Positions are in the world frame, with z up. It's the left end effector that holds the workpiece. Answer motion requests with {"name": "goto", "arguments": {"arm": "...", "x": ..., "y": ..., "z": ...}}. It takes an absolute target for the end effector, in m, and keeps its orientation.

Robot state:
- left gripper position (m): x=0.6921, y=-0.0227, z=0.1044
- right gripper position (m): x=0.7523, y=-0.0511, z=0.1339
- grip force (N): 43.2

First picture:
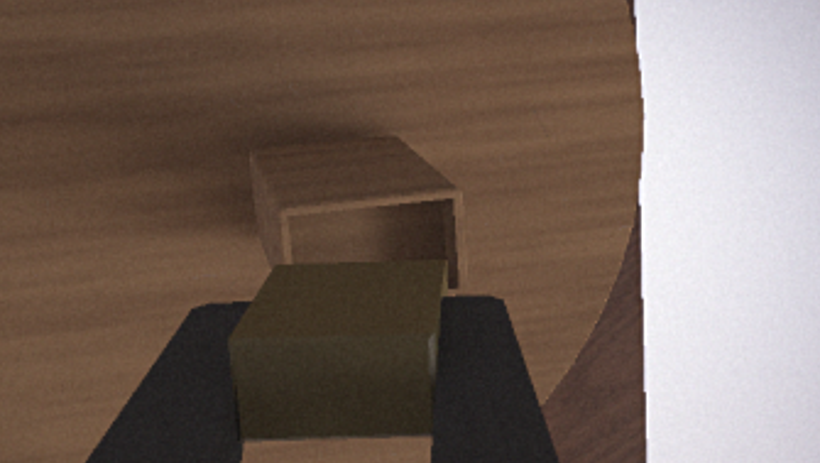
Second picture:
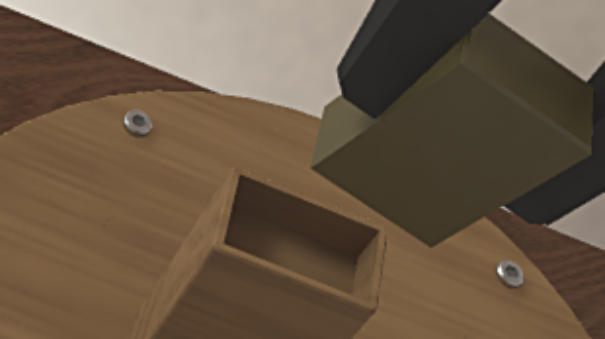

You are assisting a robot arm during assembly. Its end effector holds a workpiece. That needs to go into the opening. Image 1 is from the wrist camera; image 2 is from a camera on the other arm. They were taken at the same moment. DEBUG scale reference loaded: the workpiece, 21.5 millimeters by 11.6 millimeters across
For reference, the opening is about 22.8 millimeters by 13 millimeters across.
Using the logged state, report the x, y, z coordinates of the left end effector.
x=0.6921, y=-0.0227, z=0.1044
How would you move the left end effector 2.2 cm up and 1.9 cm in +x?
{"name": "goto", "arguments": {"arm": "left", "x": 0.7111, "y": -0.0227, "z": 0.1264}}
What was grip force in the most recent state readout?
43.2 N
